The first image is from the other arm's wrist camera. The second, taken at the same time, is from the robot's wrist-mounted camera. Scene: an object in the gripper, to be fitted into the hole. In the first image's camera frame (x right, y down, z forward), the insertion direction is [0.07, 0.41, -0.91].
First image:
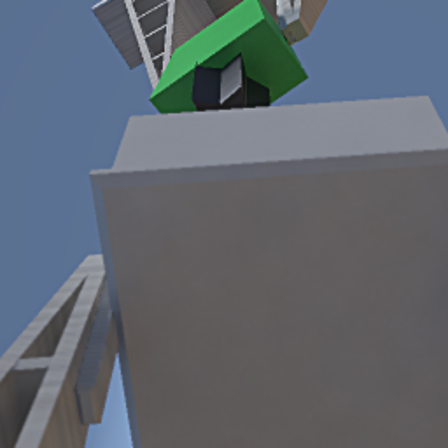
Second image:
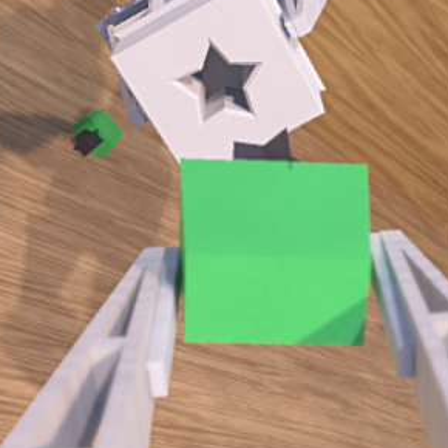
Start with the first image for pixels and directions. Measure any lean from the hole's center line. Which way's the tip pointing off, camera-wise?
Away from the camera.
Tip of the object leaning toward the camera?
No
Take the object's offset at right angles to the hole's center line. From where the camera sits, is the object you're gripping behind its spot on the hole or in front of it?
Behind
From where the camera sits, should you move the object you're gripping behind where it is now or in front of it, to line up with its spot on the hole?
In front
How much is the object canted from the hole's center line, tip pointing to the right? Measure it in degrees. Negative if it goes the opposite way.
+1
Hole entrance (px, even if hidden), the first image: (289, 235)
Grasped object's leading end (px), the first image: (227, 124)
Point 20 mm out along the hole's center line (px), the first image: (285, 180)
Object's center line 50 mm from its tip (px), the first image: (230, 47)
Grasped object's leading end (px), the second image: (270, 167)
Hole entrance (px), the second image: (219, 86)
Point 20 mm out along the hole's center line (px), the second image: (217, 111)
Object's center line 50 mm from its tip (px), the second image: (276, 288)
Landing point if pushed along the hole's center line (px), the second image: (263, 79)
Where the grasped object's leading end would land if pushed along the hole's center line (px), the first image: (218, 265)
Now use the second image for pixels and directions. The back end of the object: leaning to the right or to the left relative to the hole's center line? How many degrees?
Left, 1 deg
